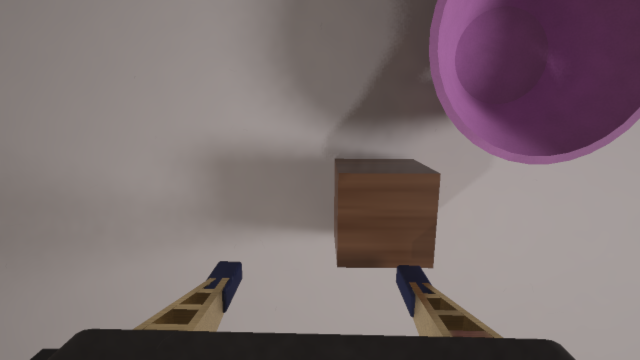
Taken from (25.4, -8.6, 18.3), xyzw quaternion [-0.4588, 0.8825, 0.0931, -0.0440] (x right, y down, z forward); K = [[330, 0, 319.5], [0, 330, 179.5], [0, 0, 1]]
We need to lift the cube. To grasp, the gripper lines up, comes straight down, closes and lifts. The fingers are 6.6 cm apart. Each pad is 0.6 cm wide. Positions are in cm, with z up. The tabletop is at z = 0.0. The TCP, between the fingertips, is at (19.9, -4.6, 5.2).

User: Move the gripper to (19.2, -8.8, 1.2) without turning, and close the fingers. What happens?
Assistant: It's held firmly, and lifts cleanly.
